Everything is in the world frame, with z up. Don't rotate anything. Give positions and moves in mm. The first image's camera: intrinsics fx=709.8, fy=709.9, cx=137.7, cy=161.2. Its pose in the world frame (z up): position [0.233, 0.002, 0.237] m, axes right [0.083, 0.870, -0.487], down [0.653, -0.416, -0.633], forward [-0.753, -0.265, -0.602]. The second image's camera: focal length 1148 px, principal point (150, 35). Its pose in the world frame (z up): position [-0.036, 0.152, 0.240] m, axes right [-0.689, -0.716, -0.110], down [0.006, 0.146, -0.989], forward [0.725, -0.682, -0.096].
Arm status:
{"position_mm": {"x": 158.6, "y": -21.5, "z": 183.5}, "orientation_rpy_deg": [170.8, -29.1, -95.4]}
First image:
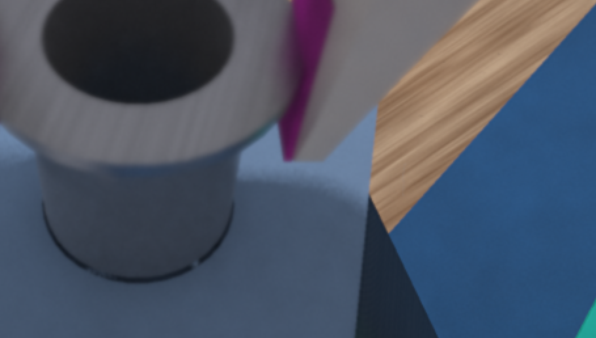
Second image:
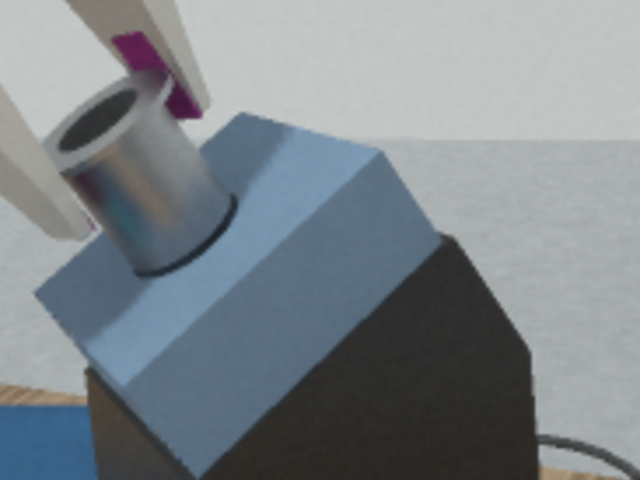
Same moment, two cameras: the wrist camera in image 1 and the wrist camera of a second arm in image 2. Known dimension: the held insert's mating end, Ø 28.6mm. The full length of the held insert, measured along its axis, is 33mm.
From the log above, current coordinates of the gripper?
{"x": 158.6, "y": -21.5, "z": 183.5}
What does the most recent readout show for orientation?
[170.8, -29.1, -95.4]
